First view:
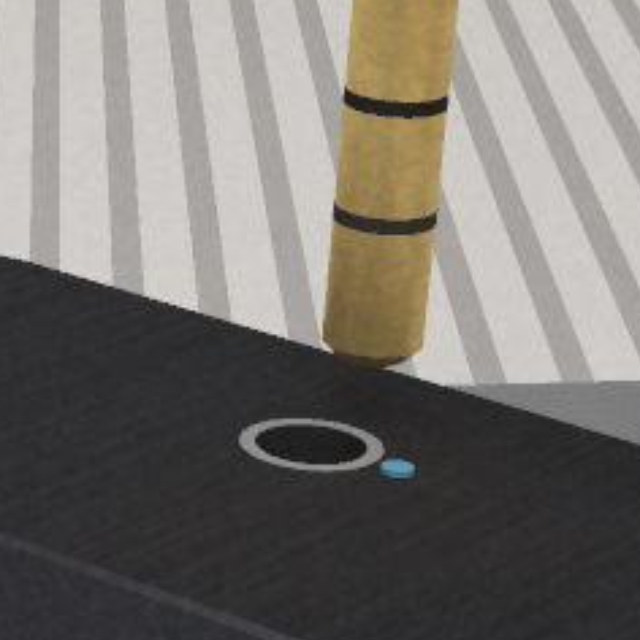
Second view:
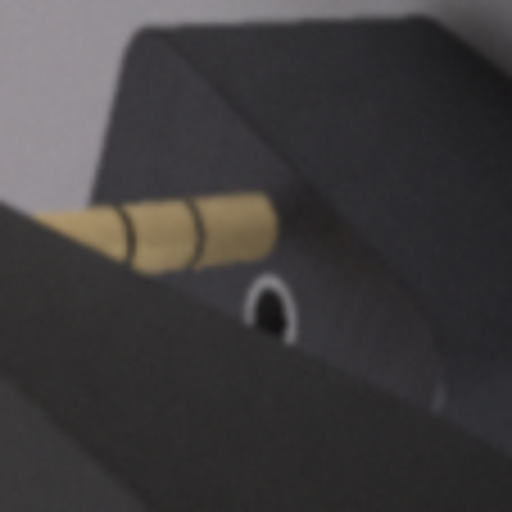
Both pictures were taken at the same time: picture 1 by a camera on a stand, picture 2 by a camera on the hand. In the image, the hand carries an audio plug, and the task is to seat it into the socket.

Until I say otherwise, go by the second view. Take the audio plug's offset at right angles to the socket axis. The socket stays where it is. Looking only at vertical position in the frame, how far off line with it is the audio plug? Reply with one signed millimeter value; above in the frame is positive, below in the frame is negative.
+9.4 mm
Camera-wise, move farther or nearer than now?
Farther
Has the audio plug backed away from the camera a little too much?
No
